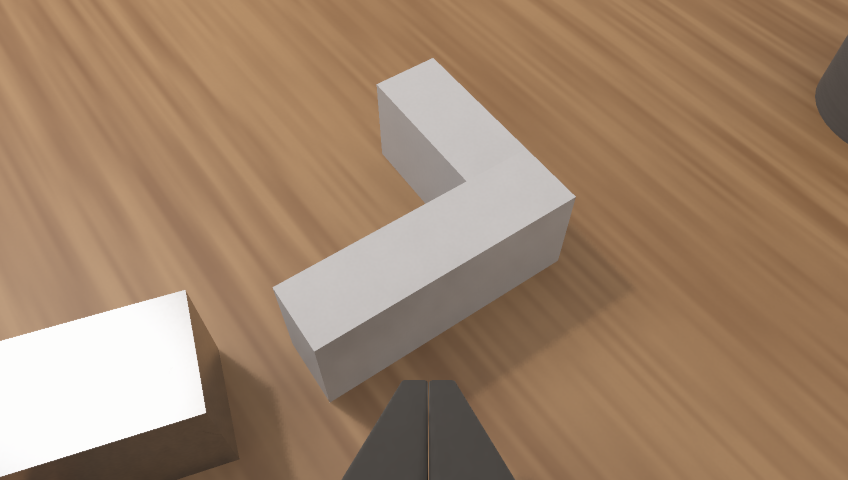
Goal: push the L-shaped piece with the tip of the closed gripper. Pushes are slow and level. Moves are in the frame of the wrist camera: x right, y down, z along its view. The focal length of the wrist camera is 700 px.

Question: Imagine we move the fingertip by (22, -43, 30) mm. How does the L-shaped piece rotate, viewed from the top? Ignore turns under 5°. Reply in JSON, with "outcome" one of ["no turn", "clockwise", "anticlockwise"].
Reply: {"outcome": "anticlockwise"}

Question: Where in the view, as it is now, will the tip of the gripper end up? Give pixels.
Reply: (515, 205)

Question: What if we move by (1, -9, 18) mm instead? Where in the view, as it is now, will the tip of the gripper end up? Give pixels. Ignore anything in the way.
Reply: (432, 348)

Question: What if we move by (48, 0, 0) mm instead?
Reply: (653, 402)

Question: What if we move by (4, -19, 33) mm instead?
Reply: (443, 298)
